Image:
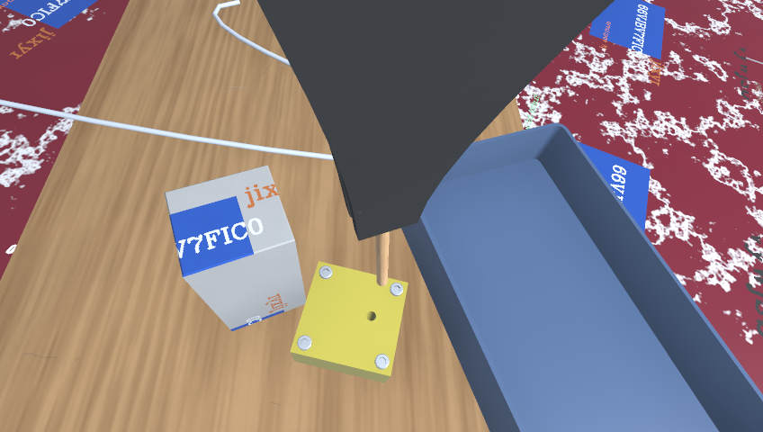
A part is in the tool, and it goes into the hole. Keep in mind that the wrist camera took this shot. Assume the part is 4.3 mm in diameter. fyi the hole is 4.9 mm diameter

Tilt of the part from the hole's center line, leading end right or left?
Right
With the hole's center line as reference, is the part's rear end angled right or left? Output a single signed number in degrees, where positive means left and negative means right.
6.0
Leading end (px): (382, 281)
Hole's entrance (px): (371, 316)
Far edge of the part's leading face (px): (383, 276)
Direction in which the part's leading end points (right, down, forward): [0.00, 0.50, 0.87]
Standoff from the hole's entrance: 51.2 mm
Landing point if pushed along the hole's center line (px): (371, 316)
